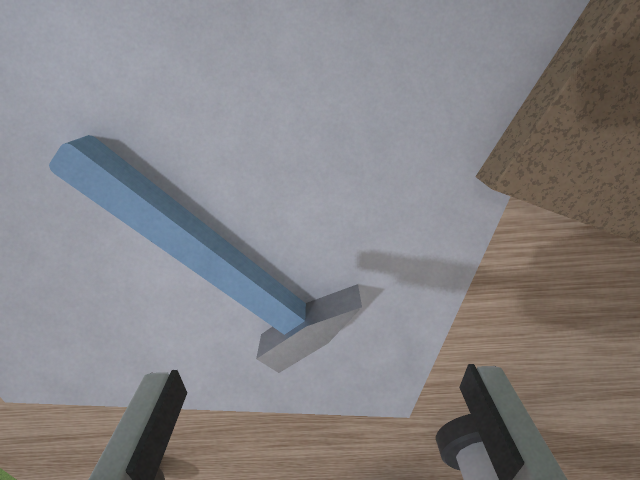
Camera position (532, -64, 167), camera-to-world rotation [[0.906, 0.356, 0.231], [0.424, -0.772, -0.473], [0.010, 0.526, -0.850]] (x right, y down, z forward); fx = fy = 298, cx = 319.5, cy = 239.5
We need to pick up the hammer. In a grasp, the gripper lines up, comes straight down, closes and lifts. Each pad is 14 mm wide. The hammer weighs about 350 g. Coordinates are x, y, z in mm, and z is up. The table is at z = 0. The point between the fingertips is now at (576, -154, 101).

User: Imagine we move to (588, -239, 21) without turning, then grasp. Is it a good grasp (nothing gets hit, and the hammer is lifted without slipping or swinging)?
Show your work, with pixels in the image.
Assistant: Open fingertips: (217, 346) and (355, 344)
Their height above the table: 21 mm
Way in: clear.
The fingers overlap it by 3 mm from their tips.
Width at the pads: 50 mm
Once gripped, the pads press on it head-on.
Weight: about 350 g
Center of mass: (293, 324), 12 mm horizontally from the middle of where it's gripped
The pads can hold that.
Answer: Yes

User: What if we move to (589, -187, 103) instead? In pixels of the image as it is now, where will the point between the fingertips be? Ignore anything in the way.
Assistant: (317, 432)

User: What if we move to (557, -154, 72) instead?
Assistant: (281, 304)

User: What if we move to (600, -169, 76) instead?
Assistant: (353, 359)
